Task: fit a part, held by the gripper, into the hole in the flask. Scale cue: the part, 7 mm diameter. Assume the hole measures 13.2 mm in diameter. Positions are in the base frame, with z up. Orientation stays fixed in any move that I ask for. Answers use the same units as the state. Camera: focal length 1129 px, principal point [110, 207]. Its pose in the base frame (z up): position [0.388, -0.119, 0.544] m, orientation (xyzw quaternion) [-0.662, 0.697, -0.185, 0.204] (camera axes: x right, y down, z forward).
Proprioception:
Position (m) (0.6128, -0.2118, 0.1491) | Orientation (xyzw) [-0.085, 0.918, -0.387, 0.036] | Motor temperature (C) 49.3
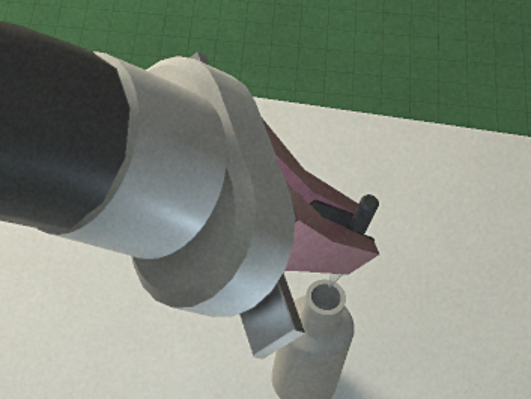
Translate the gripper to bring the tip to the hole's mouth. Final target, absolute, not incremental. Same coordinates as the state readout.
(0.6128, -0.2115, 0.1396)
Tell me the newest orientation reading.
[-0.085, 0.918, -0.387, 0.036]
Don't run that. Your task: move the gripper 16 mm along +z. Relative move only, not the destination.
(0.0000, 0.0000, 0.0160)
